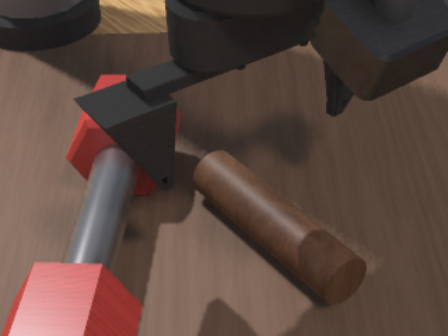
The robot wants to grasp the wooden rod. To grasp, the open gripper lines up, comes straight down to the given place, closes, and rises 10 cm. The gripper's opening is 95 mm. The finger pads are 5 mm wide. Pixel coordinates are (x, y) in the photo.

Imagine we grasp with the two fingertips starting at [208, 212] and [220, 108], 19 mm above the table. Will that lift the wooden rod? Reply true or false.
false
